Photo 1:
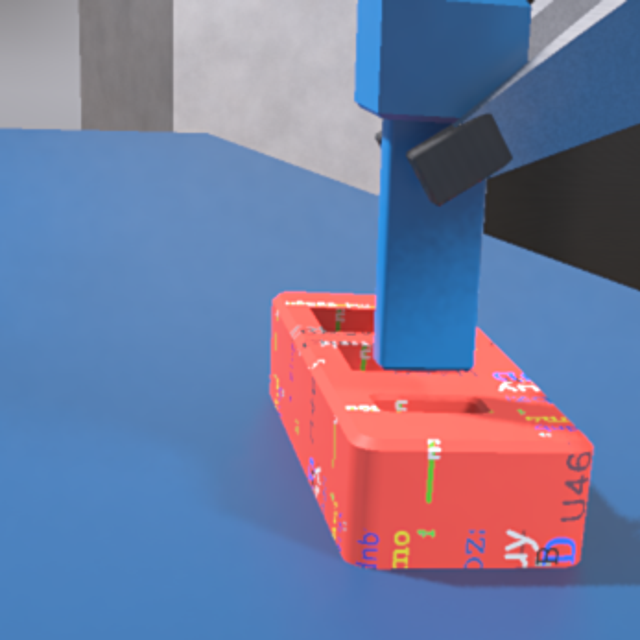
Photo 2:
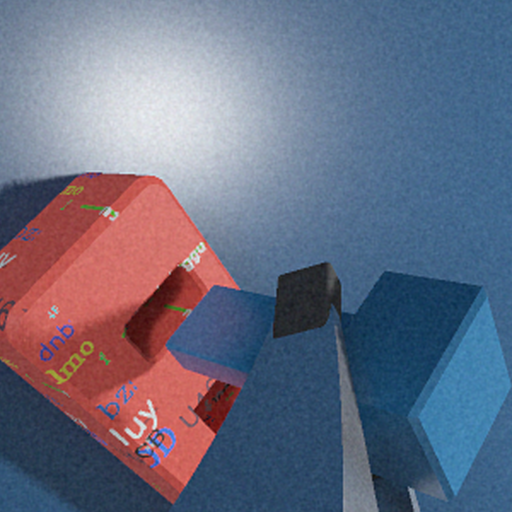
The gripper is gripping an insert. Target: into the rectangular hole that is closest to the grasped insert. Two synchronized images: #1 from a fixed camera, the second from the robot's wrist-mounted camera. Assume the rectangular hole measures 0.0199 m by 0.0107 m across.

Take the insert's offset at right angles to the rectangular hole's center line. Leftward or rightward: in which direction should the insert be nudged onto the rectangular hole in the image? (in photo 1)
Rightward
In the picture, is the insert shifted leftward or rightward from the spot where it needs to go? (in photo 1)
It's shifted leftward.
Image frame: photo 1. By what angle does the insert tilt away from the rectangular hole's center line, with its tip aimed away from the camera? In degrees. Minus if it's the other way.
-2
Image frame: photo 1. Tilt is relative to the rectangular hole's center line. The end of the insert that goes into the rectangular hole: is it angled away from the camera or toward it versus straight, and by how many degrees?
Toward the camera, 2°
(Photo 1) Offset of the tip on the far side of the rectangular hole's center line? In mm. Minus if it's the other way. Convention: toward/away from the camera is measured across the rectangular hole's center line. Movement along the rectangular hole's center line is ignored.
+3.6
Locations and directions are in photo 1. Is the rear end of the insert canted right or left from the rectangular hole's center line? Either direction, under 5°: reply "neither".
neither
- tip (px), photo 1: (423,367)
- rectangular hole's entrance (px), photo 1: (429,403)
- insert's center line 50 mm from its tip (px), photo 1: (437,84)
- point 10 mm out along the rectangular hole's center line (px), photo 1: (433,350)
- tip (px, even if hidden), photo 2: (197,325)
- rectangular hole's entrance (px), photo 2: (168,312)
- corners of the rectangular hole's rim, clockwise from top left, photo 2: (183,262), (208,295), (154,362), (124,330)
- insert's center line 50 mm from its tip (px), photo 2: (392,378)
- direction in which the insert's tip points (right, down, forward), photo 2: [-0.79, -0.21, 0.57]
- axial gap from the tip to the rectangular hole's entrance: 5.9 mm
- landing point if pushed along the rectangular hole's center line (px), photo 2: (180,321)
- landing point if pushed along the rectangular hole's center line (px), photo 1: (421,397)
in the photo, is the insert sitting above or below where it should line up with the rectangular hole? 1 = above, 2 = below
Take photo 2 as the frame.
2
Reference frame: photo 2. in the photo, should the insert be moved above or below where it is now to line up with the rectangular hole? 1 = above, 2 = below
1
